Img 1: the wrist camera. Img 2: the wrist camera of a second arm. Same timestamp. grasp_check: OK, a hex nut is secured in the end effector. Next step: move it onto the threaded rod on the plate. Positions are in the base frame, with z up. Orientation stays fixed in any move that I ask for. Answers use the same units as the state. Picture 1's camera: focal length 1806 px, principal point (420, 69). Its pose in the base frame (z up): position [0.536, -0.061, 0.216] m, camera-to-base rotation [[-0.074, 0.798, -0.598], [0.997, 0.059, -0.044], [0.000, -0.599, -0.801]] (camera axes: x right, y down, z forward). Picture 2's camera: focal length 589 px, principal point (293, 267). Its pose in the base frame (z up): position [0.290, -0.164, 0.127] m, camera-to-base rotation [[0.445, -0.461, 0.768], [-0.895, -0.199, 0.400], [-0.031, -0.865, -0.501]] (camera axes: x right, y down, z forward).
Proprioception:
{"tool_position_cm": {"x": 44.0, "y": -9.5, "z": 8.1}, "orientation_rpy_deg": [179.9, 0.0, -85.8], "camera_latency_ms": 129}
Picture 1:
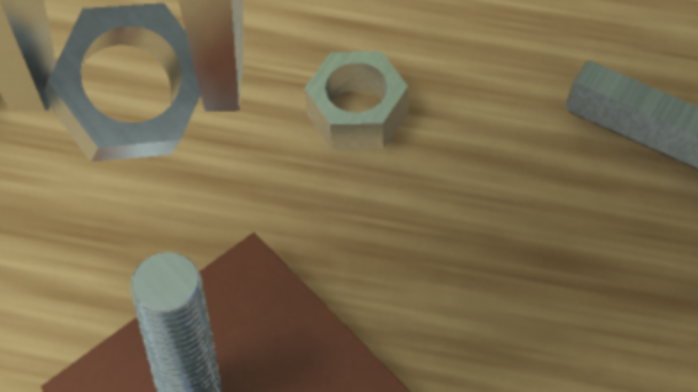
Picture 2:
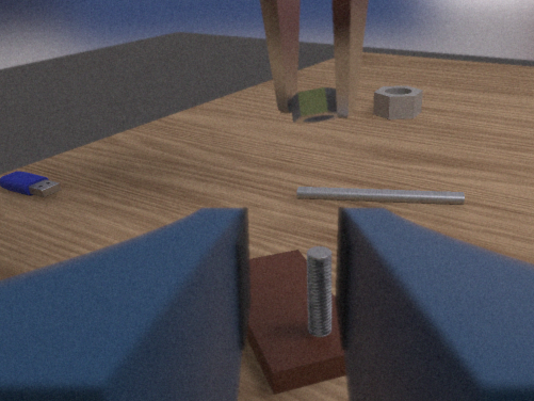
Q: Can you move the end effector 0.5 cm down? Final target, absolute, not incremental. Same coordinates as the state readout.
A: {"x": 44.0, "y": -9.5, "z": 7.6}
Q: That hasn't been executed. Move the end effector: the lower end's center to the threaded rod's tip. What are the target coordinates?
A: {"x": 43.7, "y": -9.6, "z": 4.0}
